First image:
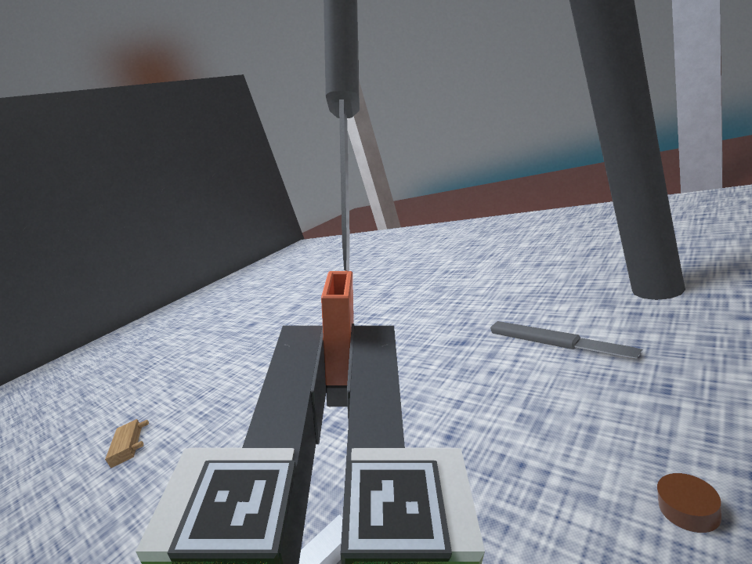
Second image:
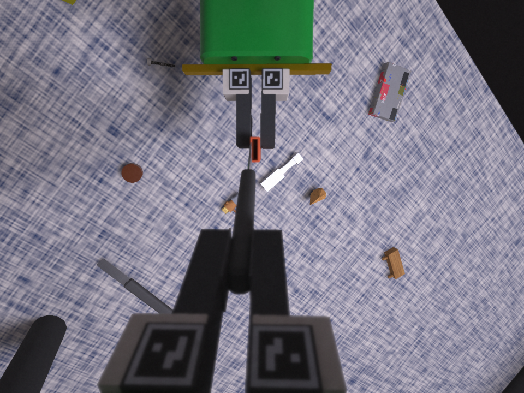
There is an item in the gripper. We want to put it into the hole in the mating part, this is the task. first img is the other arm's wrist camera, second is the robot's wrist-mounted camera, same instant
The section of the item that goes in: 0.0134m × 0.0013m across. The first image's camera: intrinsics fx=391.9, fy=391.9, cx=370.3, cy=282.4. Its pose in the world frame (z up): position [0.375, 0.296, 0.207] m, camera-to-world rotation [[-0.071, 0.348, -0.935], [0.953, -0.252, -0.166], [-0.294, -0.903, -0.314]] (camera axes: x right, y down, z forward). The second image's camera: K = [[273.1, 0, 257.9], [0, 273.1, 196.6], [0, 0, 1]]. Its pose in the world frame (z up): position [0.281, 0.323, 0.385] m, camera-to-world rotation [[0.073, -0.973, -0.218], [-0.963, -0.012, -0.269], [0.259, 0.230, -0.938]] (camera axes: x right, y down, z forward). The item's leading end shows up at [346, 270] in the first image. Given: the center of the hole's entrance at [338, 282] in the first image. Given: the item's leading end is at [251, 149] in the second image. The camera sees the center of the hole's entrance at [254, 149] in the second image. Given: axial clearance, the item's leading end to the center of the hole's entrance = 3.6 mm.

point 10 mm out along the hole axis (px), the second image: [254, 149]
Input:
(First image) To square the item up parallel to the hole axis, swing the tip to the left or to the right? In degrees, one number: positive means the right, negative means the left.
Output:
0
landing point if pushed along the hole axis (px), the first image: [347, 282]
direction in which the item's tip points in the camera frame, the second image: [0.01, -0.54, 0.84]
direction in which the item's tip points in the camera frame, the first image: [0.02, 1.00, 0.01]
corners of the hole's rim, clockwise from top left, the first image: [333, 272], [346, 272], [343, 294], [328, 294]
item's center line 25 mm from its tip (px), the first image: [344, 183]
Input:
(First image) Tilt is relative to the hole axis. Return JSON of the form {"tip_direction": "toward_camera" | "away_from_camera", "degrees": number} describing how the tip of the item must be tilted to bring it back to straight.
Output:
{"tip_direction": "away_from_camera", "degrees": 22}
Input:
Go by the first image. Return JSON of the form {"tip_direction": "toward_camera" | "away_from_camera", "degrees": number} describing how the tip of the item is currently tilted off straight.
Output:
{"tip_direction": "toward_camera", "degrees": 22}
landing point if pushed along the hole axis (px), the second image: [251, 149]
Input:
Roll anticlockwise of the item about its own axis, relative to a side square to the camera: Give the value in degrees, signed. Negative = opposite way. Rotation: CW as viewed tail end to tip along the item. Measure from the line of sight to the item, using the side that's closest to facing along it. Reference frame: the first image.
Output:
-4
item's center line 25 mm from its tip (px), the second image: [249, 163]
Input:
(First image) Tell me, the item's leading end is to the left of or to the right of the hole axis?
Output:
right
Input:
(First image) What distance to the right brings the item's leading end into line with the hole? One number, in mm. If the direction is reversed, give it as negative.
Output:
-2.6
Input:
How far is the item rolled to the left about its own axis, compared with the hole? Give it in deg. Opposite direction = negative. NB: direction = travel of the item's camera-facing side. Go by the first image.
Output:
0
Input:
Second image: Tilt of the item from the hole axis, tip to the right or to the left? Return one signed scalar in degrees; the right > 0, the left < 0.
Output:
-1
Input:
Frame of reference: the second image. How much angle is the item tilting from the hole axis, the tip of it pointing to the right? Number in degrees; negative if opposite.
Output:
-1
